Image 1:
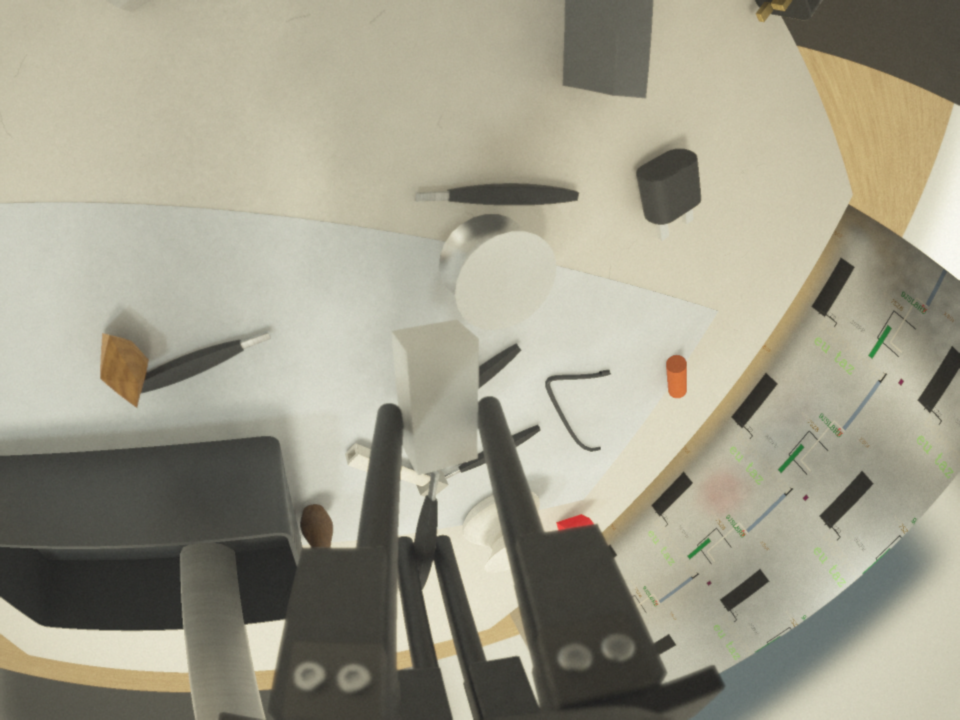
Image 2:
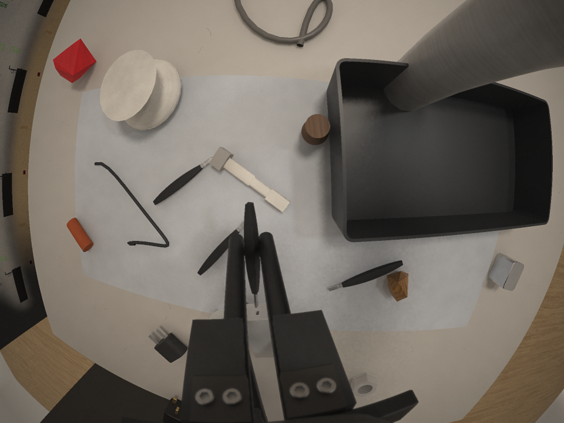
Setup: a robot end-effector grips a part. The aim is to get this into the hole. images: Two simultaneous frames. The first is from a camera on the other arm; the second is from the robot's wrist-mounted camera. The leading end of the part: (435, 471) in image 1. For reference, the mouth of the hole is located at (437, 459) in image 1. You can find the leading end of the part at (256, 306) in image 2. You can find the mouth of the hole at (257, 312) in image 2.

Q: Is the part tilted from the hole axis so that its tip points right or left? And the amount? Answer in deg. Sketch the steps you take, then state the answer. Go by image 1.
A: Tip at (435, 471)
50 mm back along its center line: (423, 550)
If it were straight, that would be at (441, 545)
The difference has a component of 17.5 px left
At about 2.06 px/mm, that's 17.5 / 2.06 = 8.5 mm
Its tail end leans asin(8.5 / 50) = 10° that way, so its tip points right
=> right, 10 degrees
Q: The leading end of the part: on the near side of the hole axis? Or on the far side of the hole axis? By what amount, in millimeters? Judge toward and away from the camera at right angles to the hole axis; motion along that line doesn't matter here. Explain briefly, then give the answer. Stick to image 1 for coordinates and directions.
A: Image 1: tip at (435, 471), hole at (437, 459)
Image 2: tip at (256, 306), hole at (257, 312)
Let g be the gap along the axis, d the offset away from image 1's camera, and s the offset to the right in image 1
s ≈ -1.0 mm
In image 1 it looks 4.9 mm out along the axis: 0.76 g - 0.65 d = 4.9
In image 2 it looks 5.1 mm out along the axis: 0.72 g + 0.69 d + 0.04 s = 5.1
Solving: g = 6.8 mm, d = 0.4 mm
=> far side, 0.4 mm
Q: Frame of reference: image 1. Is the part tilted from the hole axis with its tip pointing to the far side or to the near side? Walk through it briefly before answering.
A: Tip at (435, 471)
50 mm back along its center line: (423, 550)
If it were straight, that would be at (441, 545)
The difference has a component of 5.1 px to the near side
At about 1.59 px/mm, that's 5.1 / 1.59 = 3.2 mm
Its tail end leans asin(3.2 / 50) = 4° that way, so its tip points to the far side
=> far side
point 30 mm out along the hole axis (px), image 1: (440, 509)
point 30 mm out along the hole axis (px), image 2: (247, 283)
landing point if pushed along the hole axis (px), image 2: (258, 312)
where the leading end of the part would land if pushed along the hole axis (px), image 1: (434, 459)
